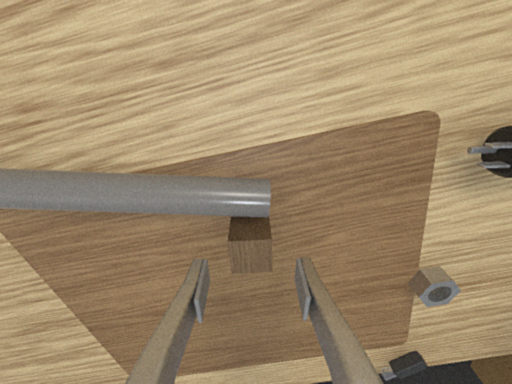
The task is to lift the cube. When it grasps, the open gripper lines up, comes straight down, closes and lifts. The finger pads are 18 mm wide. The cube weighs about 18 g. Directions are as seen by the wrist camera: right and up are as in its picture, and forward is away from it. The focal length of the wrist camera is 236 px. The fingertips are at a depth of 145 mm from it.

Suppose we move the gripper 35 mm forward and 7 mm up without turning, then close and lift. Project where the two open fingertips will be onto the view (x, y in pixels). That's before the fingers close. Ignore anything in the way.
(217, 245) and (287, 244)

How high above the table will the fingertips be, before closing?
19 mm

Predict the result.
It's held firmly, and lifts cleanly.

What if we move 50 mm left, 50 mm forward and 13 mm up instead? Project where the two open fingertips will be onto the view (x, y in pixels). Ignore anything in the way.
(160, 233) and (225, 232)
